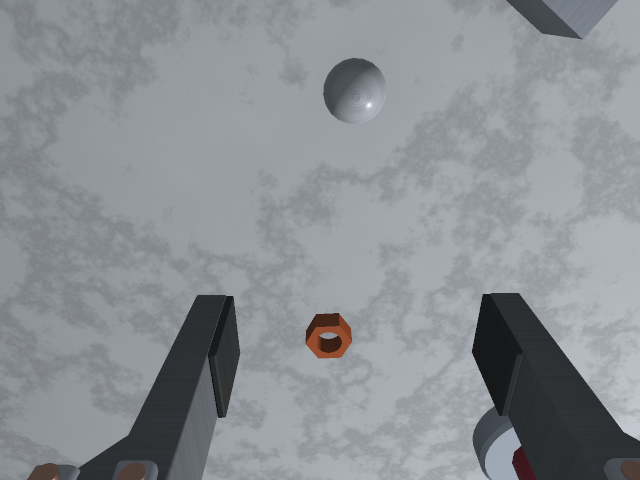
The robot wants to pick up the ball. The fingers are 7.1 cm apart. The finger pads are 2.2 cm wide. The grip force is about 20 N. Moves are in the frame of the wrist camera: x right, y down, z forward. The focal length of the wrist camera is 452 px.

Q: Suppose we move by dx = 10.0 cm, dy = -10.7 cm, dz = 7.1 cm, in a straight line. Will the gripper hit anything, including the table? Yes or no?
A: No
